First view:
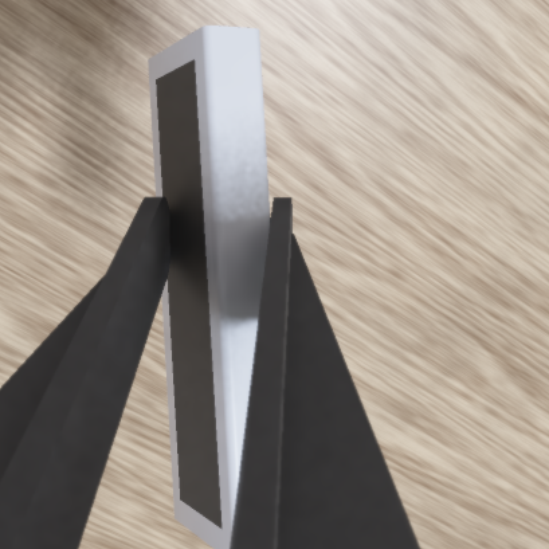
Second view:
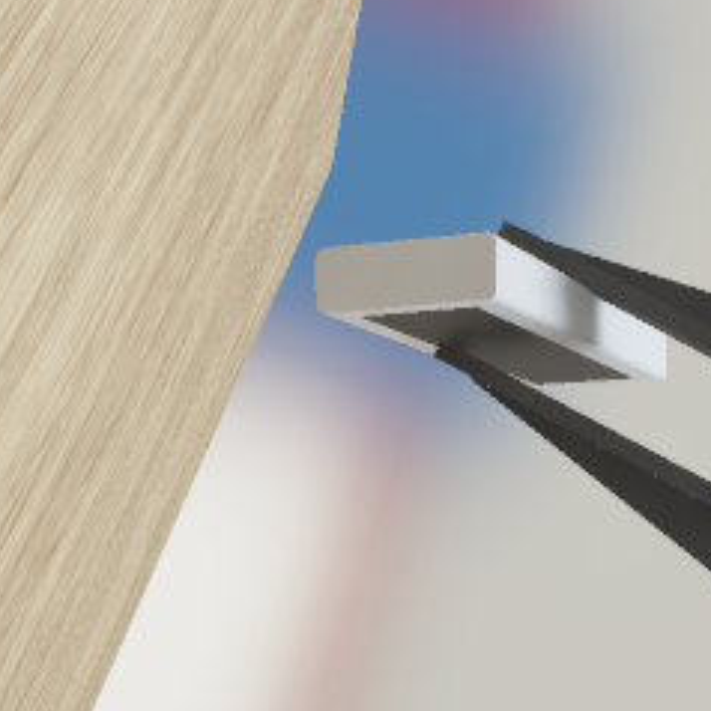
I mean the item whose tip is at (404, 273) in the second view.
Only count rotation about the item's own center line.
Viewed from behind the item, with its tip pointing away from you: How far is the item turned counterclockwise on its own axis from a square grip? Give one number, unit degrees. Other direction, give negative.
-29.4
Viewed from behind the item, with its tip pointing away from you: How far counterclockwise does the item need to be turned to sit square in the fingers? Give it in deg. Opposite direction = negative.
29.4
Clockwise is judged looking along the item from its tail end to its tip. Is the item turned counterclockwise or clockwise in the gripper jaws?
Clockwise
